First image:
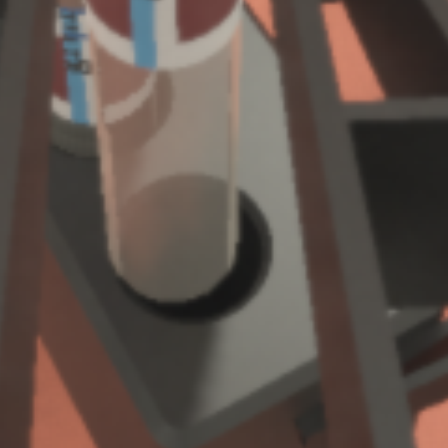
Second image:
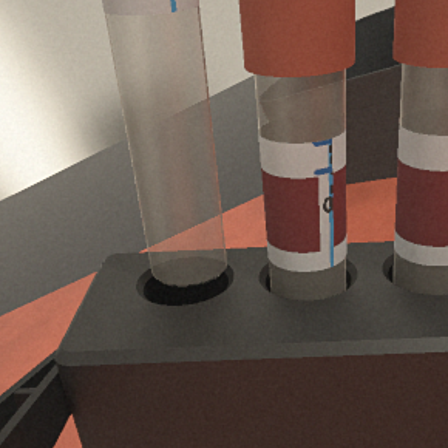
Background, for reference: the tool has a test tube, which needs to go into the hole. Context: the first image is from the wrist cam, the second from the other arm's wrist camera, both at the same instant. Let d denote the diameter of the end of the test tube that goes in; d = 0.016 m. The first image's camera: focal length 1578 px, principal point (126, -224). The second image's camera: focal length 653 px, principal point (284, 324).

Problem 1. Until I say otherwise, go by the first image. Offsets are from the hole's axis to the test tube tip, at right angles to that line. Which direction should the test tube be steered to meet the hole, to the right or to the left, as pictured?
It should be steered to the right.
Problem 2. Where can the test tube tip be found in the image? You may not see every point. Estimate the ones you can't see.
(172, 244)
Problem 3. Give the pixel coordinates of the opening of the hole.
(191, 246)
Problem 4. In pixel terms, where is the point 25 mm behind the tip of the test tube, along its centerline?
(168, 138)
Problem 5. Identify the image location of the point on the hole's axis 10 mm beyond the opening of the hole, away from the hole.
(190, 206)
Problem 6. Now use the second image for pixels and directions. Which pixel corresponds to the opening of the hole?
(185, 279)
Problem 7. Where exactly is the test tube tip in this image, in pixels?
(190, 269)
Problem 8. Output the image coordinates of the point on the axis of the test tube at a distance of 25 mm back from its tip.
(173, 155)
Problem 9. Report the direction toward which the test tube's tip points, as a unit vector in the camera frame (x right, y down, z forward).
[0.05, 0.83, 0.55]
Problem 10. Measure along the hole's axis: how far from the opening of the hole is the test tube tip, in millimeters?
1.1 mm
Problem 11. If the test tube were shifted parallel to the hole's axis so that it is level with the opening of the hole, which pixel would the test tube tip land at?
(190, 274)
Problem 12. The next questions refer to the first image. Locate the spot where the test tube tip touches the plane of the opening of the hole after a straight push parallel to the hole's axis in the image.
(172, 248)
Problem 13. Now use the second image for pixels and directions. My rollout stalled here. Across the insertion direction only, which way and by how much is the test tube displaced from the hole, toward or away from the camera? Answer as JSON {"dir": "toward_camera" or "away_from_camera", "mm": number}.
{"dir": "away_from_camera", "mm": 2.0}
